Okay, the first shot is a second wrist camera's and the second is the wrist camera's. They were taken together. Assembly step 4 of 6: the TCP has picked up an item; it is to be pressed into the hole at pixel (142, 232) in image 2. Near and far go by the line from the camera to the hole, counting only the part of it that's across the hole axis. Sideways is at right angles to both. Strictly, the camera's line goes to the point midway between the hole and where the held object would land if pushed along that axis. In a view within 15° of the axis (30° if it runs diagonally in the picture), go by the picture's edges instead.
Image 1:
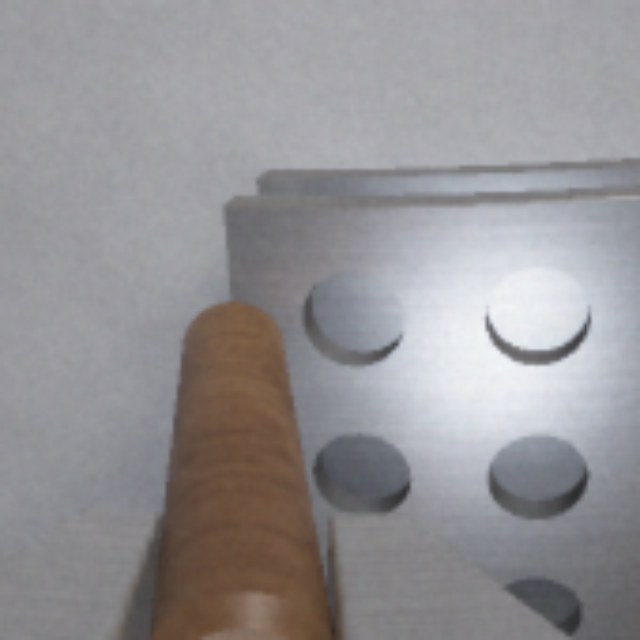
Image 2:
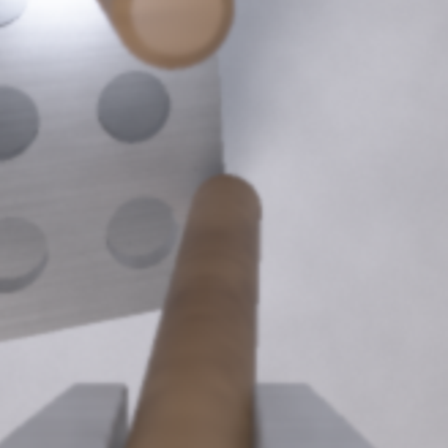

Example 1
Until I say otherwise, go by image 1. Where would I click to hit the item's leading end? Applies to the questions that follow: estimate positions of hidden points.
[233, 344]
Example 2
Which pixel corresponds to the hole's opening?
[353, 319]
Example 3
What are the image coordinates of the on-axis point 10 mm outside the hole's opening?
[338, 346]
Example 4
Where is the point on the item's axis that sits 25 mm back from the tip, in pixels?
[235, 413]
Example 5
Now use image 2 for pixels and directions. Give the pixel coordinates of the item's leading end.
[227, 204]
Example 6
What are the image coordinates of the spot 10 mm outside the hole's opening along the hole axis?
[149, 255]
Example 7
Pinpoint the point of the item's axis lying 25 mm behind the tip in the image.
[217, 270]
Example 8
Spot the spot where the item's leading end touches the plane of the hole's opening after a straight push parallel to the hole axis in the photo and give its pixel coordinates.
[225, 200]
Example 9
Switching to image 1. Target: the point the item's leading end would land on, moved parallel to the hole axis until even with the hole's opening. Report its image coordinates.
[236, 339]
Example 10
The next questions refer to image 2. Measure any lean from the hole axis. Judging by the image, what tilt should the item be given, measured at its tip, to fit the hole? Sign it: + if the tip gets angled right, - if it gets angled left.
-17°
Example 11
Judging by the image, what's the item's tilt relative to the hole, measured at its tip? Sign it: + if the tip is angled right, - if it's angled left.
17°
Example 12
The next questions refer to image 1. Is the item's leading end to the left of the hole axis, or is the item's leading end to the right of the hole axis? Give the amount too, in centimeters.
Left, 1.20 cm
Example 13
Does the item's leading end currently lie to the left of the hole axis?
Yes
